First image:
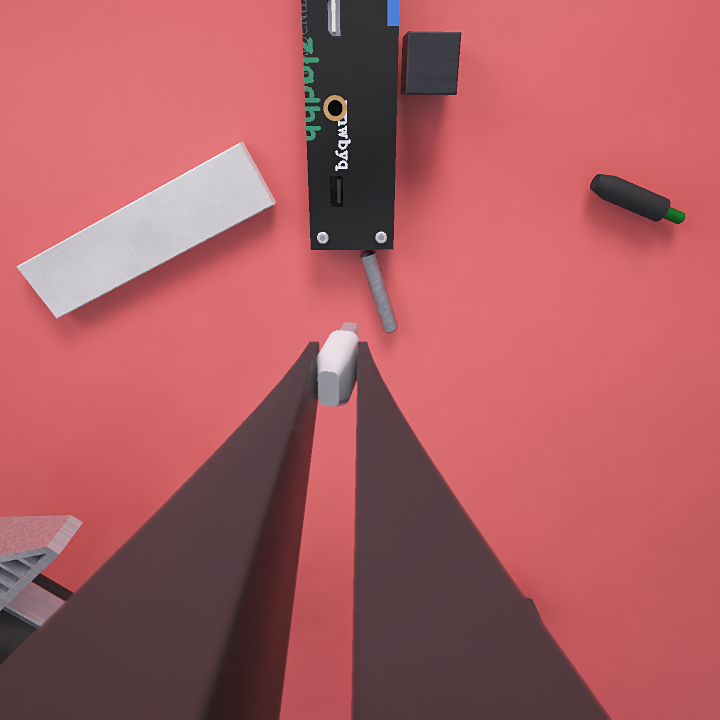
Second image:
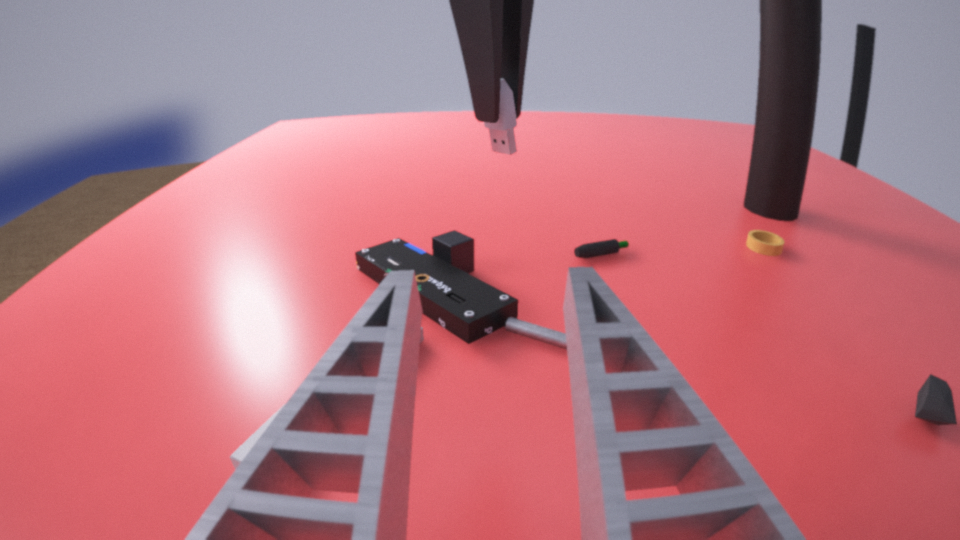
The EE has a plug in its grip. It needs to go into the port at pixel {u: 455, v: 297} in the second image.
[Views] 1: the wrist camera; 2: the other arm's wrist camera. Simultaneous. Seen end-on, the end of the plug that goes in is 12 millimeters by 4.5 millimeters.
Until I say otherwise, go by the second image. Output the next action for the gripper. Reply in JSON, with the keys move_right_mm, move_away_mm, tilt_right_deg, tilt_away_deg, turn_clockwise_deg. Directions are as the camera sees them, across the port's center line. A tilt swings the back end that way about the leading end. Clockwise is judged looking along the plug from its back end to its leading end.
{"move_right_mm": -24.9, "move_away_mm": 20.0, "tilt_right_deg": 9, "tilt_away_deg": 5, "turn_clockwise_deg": 0}
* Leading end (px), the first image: [351, 341]
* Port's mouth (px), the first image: [336, 191]
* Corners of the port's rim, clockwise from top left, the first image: [330, 175], [342, 175], [343, 207], [330, 207]
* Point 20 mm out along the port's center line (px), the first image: [335, 199]
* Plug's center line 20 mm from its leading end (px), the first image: [338, 367]
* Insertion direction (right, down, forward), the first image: [-0.02, -0.42, 0.91]
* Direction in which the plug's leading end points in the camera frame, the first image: [0.16, -0.39, 0.91]
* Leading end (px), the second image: [504, 151]
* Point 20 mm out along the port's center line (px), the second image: [454, 265]
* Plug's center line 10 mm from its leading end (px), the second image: [501, 130]
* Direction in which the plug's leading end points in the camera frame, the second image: [0.16, 0.84, 0.52]
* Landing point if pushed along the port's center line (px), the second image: [502, 316]
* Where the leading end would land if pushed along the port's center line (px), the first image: [350, 264]
